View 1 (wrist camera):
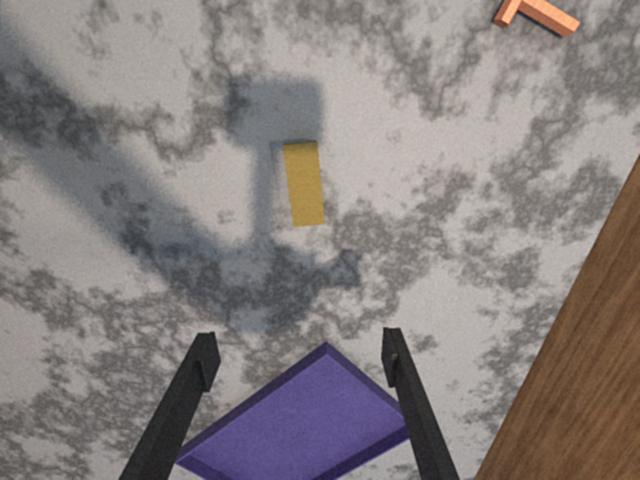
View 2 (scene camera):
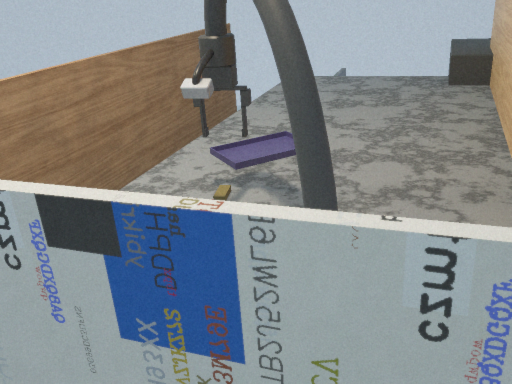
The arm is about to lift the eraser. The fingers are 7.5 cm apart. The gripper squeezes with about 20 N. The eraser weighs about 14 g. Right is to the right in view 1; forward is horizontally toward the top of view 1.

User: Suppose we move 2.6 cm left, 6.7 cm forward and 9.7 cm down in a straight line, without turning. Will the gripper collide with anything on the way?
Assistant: No
